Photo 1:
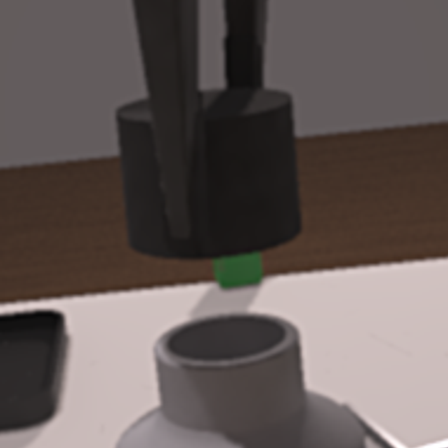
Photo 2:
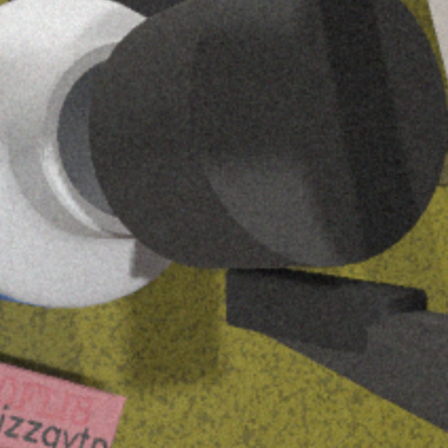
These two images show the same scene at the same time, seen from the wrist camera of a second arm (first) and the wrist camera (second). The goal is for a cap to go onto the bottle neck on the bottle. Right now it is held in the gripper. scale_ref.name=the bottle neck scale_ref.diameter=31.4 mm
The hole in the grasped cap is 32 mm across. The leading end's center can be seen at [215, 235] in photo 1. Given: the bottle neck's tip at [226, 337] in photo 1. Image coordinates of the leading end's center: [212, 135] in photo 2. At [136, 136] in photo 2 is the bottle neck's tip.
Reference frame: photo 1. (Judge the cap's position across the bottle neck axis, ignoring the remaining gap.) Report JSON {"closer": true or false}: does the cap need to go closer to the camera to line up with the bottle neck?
{"closer": false}
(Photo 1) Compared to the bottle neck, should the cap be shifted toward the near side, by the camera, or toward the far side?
Toward the far side, 1.7 mm.
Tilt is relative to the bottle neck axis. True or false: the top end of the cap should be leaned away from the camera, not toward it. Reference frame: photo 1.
False
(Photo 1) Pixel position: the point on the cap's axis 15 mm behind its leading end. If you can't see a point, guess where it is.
[209, 164]
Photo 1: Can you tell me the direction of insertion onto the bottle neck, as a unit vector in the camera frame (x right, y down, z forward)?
[0.10, 0.97, 0.20]
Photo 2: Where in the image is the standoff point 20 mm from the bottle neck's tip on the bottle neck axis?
[196, 125]
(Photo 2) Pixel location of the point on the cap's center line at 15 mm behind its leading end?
[270, 121]
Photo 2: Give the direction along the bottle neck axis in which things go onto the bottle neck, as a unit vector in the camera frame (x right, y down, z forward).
[-0.54, 0.09, 0.84]
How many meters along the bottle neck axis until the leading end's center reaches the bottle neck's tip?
0.0234 m
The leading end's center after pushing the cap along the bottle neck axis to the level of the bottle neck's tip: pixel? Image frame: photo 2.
[140, 147]
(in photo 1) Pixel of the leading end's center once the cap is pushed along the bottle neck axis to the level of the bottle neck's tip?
[226, 340]
